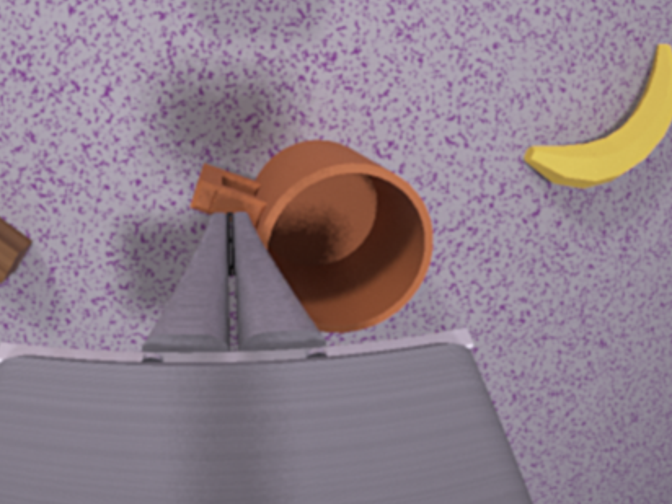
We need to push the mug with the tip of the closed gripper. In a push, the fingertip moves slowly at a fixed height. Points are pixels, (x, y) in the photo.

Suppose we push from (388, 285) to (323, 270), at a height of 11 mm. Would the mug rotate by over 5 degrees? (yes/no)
yes
